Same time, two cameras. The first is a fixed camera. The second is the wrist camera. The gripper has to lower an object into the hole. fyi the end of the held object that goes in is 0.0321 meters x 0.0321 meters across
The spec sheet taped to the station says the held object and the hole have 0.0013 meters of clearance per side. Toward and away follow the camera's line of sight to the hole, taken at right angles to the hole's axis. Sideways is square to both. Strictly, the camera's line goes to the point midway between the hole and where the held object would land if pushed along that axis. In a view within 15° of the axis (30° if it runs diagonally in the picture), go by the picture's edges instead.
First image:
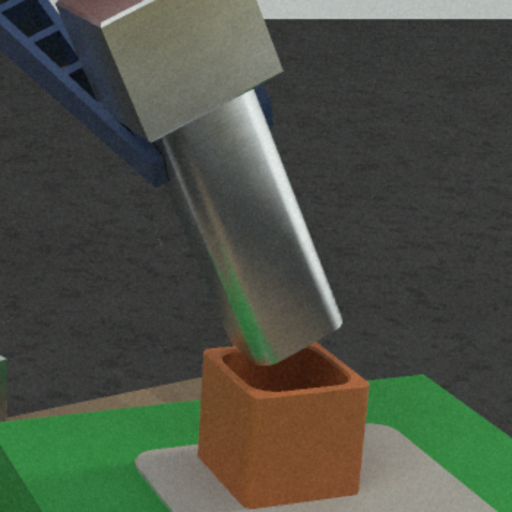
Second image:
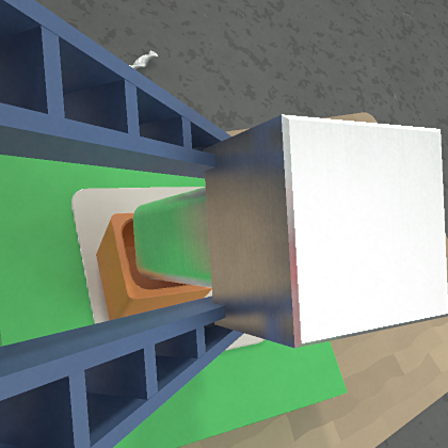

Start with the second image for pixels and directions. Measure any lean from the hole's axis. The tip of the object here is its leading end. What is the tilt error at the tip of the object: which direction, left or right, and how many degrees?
Left, 15.9°
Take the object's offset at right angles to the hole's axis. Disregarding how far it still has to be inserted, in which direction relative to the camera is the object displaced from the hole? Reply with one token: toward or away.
toward
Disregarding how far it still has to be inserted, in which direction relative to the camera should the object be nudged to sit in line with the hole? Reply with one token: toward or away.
away
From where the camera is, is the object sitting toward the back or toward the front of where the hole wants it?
front
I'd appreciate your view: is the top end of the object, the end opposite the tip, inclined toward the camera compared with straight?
Yes
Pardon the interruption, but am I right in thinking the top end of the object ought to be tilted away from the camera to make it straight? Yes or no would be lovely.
Yes
